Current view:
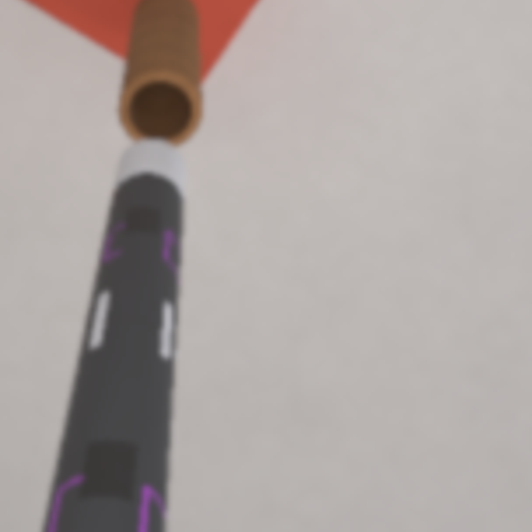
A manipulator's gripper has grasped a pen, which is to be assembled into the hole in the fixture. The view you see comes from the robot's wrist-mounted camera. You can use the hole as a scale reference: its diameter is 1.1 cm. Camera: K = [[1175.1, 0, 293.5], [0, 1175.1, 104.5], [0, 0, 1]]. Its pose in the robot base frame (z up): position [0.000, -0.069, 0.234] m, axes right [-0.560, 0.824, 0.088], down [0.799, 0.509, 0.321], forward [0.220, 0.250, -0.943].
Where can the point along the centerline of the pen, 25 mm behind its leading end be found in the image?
(143, 239)
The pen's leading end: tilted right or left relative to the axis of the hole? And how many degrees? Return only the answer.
1° right
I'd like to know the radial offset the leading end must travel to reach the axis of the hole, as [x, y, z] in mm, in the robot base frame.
[-1.4, 0.0, 0.0]
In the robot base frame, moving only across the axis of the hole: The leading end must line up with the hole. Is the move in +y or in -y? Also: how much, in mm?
0 mm
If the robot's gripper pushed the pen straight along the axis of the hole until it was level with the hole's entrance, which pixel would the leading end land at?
(155, 117)
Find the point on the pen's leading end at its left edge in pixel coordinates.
(124, 167)
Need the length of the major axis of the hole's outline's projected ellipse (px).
65
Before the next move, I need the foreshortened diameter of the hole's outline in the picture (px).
61
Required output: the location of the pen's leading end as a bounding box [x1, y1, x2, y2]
[124, 143, 179, 194]
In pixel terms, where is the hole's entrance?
(160, 111)
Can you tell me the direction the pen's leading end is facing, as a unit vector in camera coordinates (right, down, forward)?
[-0.07, -0.32, 0.95]
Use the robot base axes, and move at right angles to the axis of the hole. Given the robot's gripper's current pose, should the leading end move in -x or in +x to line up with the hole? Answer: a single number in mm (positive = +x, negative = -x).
-1
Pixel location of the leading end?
(152, 168)
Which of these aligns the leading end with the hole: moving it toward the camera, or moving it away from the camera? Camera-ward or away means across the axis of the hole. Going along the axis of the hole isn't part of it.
Toward
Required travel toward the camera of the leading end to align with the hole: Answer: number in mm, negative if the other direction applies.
1
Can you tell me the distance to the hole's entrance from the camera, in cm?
20.0 cm
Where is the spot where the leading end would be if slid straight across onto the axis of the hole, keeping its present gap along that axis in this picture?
(157, 161)
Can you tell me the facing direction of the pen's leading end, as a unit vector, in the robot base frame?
[-0.01, 0.02, -1.00]
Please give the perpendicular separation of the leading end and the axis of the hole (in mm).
1
